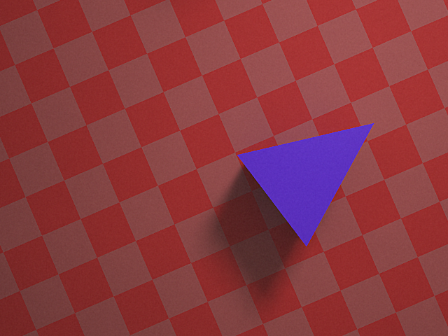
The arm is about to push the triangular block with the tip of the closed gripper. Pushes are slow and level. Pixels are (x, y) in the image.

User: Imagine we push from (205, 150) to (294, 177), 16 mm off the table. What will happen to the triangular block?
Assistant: It slides along with almost no turn.

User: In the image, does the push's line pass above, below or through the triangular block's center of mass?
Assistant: Through it

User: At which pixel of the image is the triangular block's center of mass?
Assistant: (302, 176)
